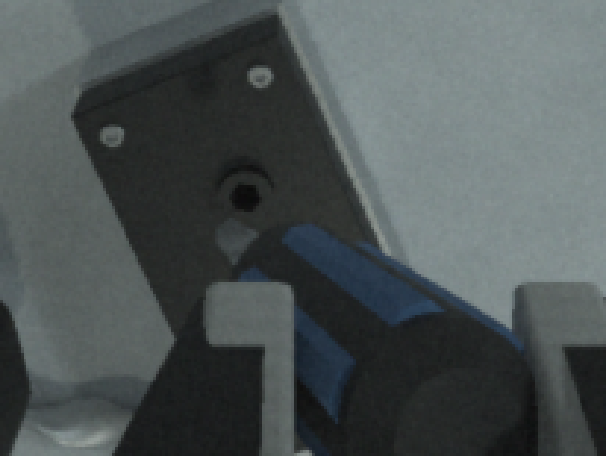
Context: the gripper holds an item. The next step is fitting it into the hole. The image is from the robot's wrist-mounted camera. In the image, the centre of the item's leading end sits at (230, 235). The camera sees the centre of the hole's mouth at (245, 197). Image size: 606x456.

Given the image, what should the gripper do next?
Tilt the item's tail end 13° to the left and 19° further from the camera, pivoting on its tip. Roll it 23° anticlockwise, as seen from its tail end. Shift the item 1.8 mm to the right and 3.4 mm further from the camera. Then guide it straight in.
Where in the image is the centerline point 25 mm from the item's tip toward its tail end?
(270, 270)
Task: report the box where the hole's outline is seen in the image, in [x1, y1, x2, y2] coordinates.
[230, 184, 260, 211]
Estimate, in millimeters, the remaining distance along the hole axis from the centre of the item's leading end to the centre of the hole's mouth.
19.3 mm
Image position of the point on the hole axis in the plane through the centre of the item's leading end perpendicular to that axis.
(240, 257)
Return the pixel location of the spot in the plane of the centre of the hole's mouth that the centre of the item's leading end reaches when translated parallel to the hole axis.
(236, 177)
